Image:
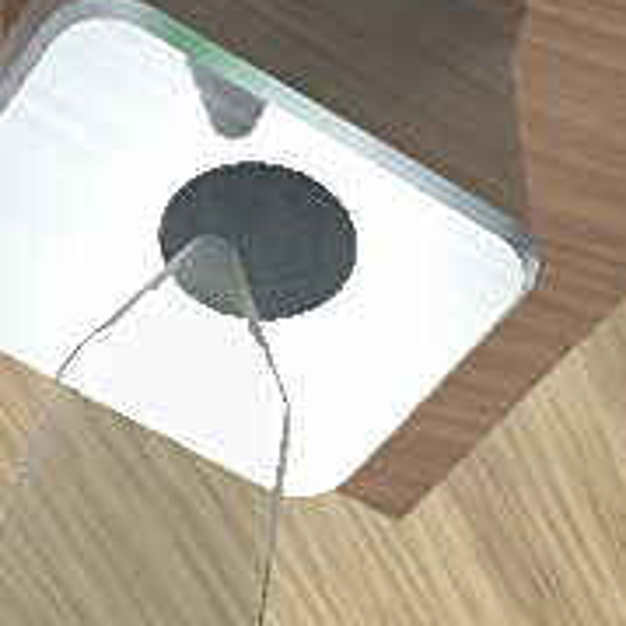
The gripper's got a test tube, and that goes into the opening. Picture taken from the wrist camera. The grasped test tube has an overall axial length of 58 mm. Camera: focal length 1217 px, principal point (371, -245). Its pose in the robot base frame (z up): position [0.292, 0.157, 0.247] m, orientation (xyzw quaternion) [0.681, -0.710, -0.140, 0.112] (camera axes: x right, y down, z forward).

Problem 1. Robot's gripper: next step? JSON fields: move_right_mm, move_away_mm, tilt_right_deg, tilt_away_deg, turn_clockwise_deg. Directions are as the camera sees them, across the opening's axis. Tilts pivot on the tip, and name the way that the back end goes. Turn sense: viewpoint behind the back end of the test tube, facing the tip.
{"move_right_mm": 4.3, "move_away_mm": 5.0, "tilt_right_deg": 2, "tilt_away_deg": 1, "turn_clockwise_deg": 0}
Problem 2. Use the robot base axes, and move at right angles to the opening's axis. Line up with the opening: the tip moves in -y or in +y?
-y
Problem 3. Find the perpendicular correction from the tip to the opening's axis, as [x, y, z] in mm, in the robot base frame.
[-5.8, -3.0, 0.0]
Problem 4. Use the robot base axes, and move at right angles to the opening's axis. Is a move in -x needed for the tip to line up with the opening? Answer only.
Yes
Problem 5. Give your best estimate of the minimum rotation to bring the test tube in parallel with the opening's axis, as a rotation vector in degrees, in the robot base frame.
[2, -1, 0]
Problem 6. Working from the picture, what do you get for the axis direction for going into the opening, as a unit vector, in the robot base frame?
[0.00, 0.00, -1.00]
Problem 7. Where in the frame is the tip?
(211, 256)
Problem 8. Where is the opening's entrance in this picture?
(257, 243)
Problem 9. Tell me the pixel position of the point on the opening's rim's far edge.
(243, 319)
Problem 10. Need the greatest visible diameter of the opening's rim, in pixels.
202 px
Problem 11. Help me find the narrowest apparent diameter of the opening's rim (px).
159 px
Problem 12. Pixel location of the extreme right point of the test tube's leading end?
(237, 261)
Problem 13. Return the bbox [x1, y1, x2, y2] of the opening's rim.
[158, 160, 358, 321]
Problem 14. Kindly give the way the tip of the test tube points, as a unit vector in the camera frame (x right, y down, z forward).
[0.06, -0.34, 0.94]
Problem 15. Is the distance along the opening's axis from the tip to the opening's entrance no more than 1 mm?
No
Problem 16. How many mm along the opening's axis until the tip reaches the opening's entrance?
8.0 mm
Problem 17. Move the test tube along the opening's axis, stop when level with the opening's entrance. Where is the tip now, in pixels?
(223, 198)
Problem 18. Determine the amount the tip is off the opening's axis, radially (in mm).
6.6 mm
